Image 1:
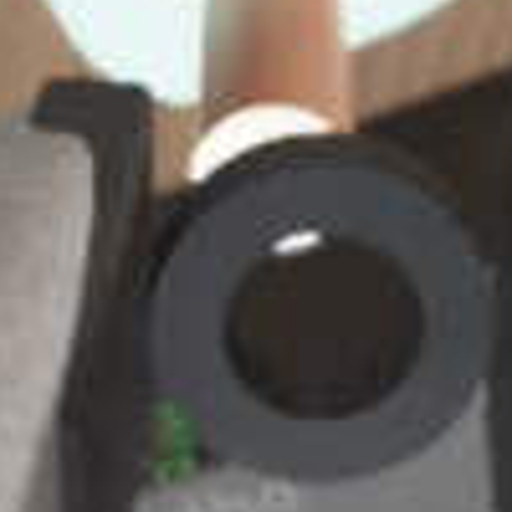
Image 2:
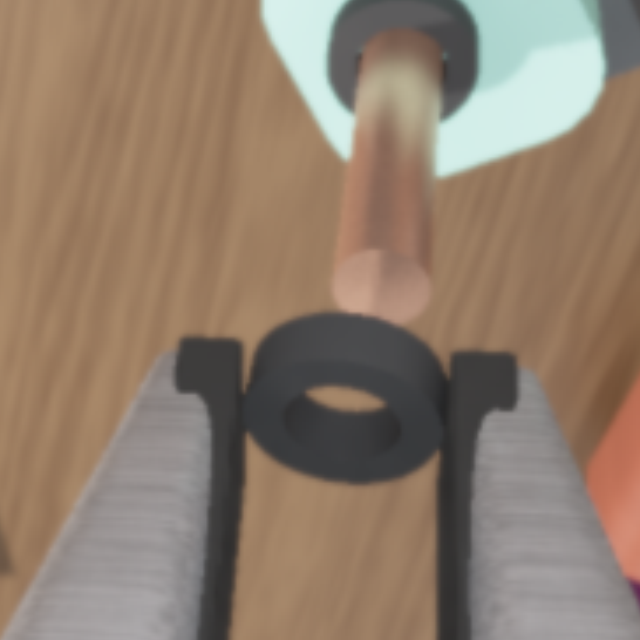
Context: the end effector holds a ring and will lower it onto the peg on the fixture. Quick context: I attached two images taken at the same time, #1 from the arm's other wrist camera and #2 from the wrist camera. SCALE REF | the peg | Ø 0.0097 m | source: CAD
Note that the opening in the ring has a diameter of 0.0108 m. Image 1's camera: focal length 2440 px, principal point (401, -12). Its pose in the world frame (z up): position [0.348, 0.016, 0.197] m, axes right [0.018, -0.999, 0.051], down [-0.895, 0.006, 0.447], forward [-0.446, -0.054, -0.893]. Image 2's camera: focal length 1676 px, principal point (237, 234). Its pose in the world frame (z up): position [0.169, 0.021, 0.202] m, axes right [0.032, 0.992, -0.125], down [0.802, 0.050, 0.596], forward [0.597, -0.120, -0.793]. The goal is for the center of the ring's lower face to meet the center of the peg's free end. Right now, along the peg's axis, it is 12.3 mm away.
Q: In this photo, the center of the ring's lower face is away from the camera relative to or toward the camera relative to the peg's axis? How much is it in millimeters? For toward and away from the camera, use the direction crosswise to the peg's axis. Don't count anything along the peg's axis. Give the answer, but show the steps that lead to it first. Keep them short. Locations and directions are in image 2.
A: Image 2: leading end at (349, 374), peg at (381, 288)
Image 1: leading end at (317, 283), peg at (274, 178)
Let g be the gap along the axis, d the offset away from image 2's camera, and s the offset to the right in image 2
s ≈ -2.2 mm
In image 2 it looks 8.3 mm out along the axis: 0.62 g + 0.78 d + 0.01 s = 8.3
In image 1 it looks 5.8 mm out along the axis: 0.52 g - 0.86 d - 0.06 s = 5.8
Solving: g = 12.3 mm, d = 0.9 mm
So: Away, 0.9 mm
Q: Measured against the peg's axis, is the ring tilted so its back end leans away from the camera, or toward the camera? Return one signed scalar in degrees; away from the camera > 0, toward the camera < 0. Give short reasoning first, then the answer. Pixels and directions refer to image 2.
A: If it were straight, the ring would be seen about 42° from end-on
It's seen about 51° from end-on
Its back end leans 51 - 42 = 9° away from the camera, so its leading end points toward the camera
So: 9
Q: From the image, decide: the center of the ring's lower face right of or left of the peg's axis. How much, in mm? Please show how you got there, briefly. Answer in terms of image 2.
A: Leading end at (349, 374), peg at (381, 288)
Gap along the axis ≈ 12.3 mm
Pushed straight on, it lands at (358, 292)
Its miss has a component of 22.8 px left
Scale that way ≈ 10.13 px/mm
Offset = 22.8 / 10.13 = 2.3 mm
So: Left, 2.3 mm
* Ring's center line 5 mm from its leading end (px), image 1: (322, 321)
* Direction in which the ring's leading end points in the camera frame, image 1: [-0.09, -0.29, 0.95]
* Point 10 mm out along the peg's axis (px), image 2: (375, 354)
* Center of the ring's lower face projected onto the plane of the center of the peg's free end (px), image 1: (312, 169)
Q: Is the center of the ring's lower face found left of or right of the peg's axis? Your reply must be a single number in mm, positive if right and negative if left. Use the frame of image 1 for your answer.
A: 2.3
